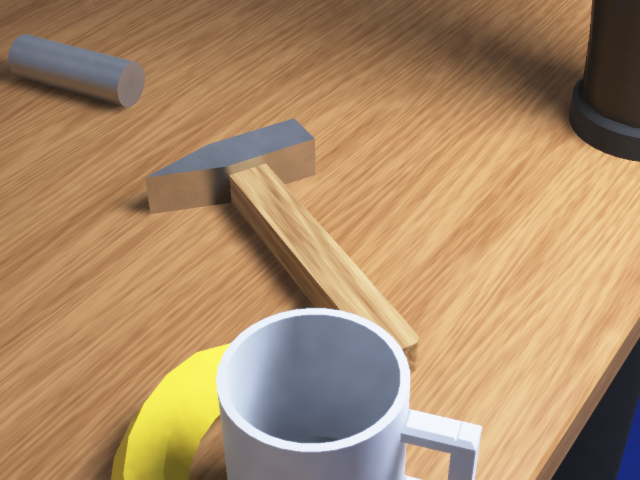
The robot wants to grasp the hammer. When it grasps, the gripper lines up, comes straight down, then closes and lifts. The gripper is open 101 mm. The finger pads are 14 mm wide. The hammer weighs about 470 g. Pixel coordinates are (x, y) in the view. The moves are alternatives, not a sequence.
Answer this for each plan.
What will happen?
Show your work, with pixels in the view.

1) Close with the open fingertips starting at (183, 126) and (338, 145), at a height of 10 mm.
Way in: clear.
The fingers overlap it by 16 mm from their tips.
They meet a corner or a slope.
That's too steep for friction to hold.
Answer: It slips out as the fingers close.

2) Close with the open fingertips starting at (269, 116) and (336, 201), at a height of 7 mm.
Way in: clear.
The fingers overlap it by 19 mm from their tips.
Width at the pads: 26 mm
Once gripped, the pads press on it head-on.
Weight: about 470 g
Center of mass: (250, 174), 39 mm horizontally from the middle of where it's gripped
The pads can hold that.
Answer: It's held firmly, and lifts cleanly.
